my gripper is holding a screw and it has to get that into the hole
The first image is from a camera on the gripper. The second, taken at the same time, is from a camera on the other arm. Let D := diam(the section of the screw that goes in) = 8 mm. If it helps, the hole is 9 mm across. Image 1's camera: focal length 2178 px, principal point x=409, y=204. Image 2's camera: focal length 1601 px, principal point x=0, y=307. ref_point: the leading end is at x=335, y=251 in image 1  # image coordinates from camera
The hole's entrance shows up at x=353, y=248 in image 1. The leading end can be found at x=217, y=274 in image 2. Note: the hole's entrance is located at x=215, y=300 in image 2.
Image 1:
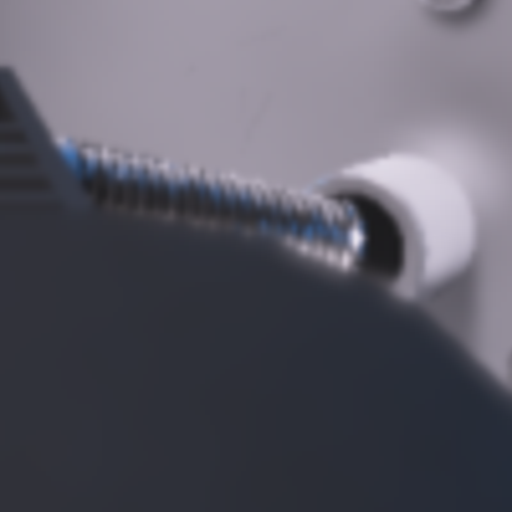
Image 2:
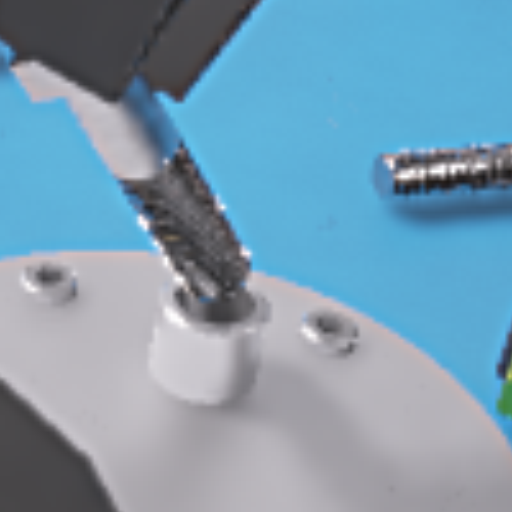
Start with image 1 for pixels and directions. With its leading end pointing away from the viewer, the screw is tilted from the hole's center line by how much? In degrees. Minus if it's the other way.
-23.7
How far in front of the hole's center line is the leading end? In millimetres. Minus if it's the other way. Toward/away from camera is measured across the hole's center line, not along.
0
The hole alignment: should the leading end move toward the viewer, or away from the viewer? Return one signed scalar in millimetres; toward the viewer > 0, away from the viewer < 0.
0
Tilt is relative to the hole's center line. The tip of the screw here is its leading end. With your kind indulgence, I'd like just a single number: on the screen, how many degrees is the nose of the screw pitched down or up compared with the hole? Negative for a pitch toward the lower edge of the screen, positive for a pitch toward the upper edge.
-25.9°
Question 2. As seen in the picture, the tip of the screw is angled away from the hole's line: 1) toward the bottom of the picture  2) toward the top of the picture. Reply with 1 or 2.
1
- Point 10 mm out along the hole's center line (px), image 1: x=294, y=269
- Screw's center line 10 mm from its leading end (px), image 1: x=226, y=228
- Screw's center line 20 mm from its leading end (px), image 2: x=157, y=173
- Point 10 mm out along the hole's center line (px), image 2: x=229, y=225
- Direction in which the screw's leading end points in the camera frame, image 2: [0.41, 0.49, 0.77]
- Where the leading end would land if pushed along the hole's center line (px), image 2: x=212, y=298
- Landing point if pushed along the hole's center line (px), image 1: x=354, y=244
